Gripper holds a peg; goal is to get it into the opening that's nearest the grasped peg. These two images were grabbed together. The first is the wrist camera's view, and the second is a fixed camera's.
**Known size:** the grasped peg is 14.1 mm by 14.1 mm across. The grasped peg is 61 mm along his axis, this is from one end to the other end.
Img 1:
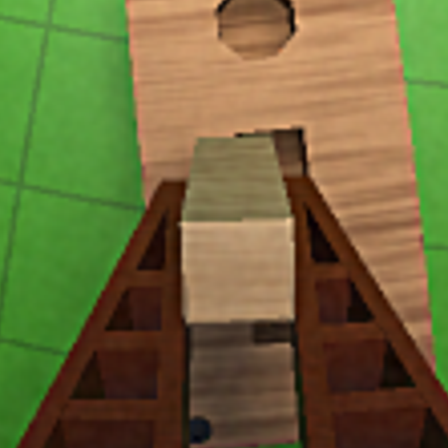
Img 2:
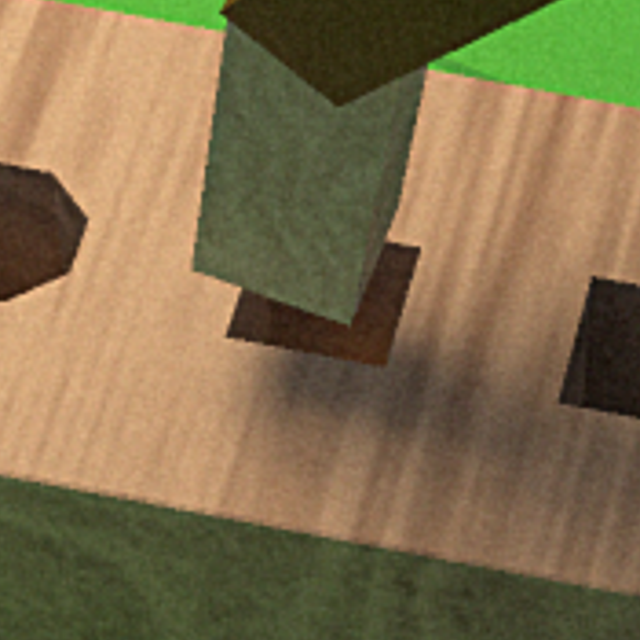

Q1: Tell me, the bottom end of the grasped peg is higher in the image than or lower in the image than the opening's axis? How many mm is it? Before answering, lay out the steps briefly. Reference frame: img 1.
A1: Tip at (234, 171), opening at (272, 165)
Gap along the axis ≈ 13.7 mm
Pushed straight in, it lands at (234, 166)
Its miss has a component of 1.1 px down in the image
Scale that way ≈ 4.79 px/mm
Offset = 1.1 / 4.79 = 0.2 mm
Answer: Lower, 0.2 mm

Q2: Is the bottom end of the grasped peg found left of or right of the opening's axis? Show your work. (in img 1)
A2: Tip at (234, 171), opening at (272, 165)
Gap along the axis ≈ 13.7 mm
Pushed straight in, it lands at (234, 166)
Its miss has a component of 37.4 px left
Scale that way ≈ 4.92 px/mm
Offset = 37.4 / 4.92 = 7.6 mm
Answer: Left

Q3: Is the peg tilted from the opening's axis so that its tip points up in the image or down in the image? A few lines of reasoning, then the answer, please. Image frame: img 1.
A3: Tip at (234, 171)
50 mm back along its center line: (237, 248)
If it were straight, that would be at (235, 197)
The difference has a component of 51.1 px down in the image
At about 7.01 px/mm, that's 51.1 / 7.01 = 7.3 mm
Its tail end leans asin(7.3 / 50) = 8° that way, so its tip points up in the image
Answer: Up

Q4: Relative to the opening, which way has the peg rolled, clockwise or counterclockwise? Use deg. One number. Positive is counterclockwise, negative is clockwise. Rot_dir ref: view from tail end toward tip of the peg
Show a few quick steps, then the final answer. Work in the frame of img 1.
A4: Across its tip, its midline runs from (201, 172) to (268, 170)
Matched to the opening, that would run from (201, 174) to (268, 168)
So it's rolled about 4° clockwise
Answer: -4
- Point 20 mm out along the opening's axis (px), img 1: (276, 172)
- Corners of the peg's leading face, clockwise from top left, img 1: (200, 140), (267, 138), (269, 201), (202, 204)
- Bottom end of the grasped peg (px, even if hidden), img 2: (294, 244)
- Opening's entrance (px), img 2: (324, 292)
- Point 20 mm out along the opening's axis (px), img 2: (320, 126)
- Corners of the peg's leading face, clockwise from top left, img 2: (247, 167), (386, 216), (343, 322), (200, 272)
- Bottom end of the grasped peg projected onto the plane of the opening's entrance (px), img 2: (298, 354)

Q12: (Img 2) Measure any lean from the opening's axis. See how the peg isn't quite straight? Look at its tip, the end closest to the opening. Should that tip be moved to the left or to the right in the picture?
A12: Right

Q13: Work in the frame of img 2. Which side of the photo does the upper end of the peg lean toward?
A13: The right.
